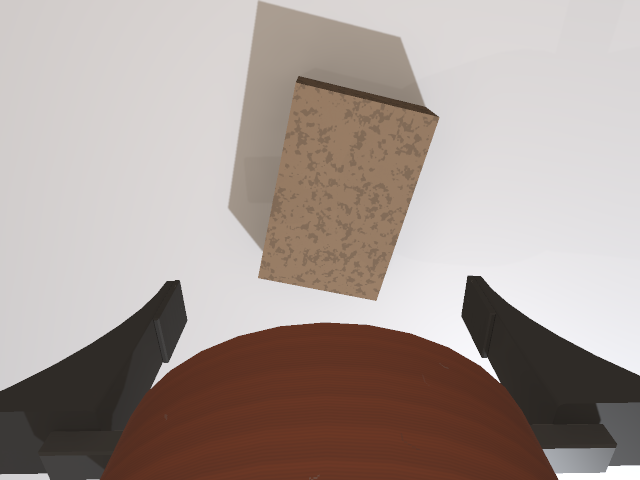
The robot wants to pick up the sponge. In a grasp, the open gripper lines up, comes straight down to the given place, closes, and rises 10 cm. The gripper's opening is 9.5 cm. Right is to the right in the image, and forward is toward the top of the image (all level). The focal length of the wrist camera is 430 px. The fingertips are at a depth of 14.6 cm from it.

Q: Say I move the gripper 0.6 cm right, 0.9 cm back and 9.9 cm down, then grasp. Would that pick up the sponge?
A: Yes

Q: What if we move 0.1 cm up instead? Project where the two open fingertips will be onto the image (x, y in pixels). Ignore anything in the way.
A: [183, 301] and [464, 297]

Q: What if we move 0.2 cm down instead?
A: [186, 295] and [461, 291]

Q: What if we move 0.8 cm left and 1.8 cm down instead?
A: [176, 273] and [428, 268]

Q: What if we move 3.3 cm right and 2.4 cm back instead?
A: [283, 355] and [544, 351]

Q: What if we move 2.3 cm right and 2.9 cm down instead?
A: [261, 259] and [499, 255]

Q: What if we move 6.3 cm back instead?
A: [205, 430] and [439, 427]

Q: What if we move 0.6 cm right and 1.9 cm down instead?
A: [214, 271] and [464, 267]

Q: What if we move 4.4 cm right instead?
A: [313, 300] and [593, 295]
